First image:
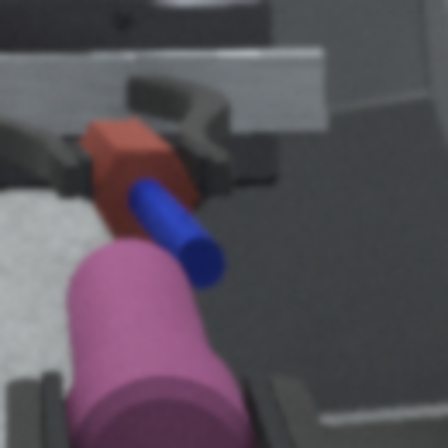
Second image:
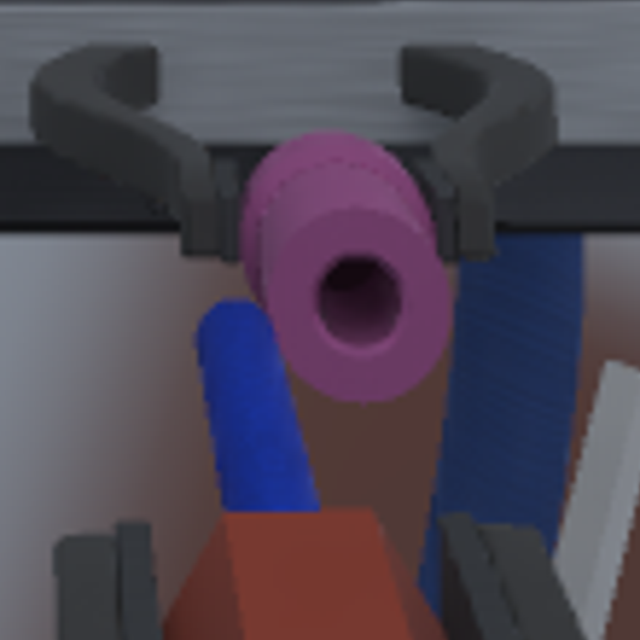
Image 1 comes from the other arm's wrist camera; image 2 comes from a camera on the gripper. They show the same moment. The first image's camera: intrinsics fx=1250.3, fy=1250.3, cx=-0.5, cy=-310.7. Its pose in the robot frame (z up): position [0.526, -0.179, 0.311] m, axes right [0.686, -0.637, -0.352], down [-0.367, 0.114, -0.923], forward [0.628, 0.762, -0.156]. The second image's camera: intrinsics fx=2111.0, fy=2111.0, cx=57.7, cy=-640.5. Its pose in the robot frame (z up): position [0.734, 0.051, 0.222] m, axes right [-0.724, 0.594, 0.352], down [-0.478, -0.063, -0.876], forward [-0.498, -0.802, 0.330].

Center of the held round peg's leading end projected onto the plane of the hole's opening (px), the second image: (232, 307)
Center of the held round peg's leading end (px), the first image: (201, 262)
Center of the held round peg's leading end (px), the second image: (235, 339)
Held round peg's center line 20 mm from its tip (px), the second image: (264, 477)
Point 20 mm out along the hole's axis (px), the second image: (383, 369)
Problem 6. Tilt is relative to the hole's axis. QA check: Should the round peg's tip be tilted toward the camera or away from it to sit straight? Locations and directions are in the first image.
The tip should be tilted 10° away from the camera.
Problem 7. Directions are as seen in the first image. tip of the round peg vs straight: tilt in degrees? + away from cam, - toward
-10°
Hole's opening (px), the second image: (359, 304)
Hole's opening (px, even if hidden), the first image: (128, 302)
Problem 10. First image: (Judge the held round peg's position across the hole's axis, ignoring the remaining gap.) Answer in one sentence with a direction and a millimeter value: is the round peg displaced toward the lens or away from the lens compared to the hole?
It is displaced 3 mm away from the lens.
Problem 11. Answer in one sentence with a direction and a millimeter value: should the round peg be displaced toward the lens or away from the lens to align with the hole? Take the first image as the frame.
It should be displaced 3 mm toward the lens.
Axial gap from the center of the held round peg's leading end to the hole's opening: 10 mm
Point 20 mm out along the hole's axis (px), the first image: (112, 226)
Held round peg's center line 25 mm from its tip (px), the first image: (161, 217)
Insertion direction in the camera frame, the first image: [0.00, 0.00, -1.00]
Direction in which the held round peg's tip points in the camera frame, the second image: [-0.01, 0.02, 1.00]
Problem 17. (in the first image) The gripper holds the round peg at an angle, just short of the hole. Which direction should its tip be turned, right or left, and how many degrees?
Left, 7 degrees
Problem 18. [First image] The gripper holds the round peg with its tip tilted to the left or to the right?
The tip is tilted to the right.
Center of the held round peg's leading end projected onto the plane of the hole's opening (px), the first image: (216, 304)
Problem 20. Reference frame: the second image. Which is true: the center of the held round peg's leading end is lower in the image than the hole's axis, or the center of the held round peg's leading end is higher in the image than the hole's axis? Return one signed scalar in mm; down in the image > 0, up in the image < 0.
0
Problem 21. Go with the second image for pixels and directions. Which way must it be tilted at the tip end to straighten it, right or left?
right
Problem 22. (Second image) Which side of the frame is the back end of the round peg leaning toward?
Right
